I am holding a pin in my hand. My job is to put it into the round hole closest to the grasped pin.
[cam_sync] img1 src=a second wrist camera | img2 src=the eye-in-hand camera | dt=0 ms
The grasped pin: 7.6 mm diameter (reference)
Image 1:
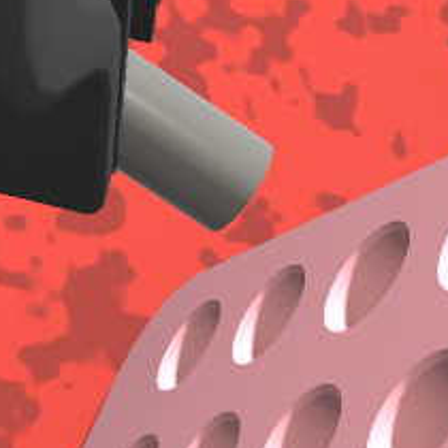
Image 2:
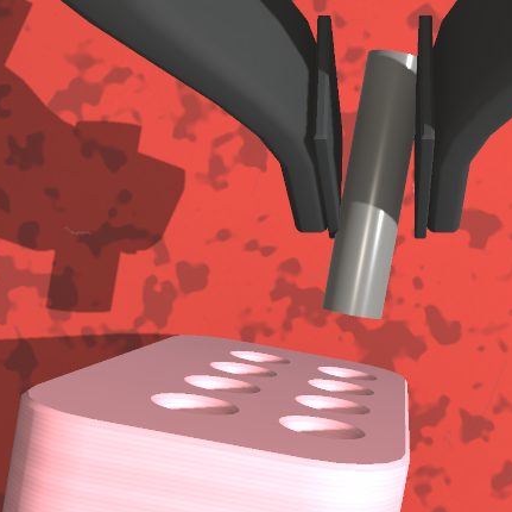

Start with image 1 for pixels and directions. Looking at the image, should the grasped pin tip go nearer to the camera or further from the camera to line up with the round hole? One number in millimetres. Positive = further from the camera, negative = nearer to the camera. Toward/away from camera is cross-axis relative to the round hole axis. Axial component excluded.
-0.1
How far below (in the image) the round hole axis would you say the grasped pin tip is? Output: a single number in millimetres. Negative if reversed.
-0.3
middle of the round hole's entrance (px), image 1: [365, 276]
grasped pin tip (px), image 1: [240, 187]
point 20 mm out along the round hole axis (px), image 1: [145, 129]
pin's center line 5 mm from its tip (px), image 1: [184, 150]
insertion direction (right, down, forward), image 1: [0.82, 0.52, 0.23]
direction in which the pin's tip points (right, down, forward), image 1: [0.82, 0.52, 0.22]
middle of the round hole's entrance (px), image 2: [332, 404]
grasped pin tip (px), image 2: [351, 313]
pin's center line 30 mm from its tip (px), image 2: [394, 74]
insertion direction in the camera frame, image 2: [-0.18, 0.98, 0.05]
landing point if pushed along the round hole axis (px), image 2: [335, 405]
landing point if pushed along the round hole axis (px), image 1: [367, 272]
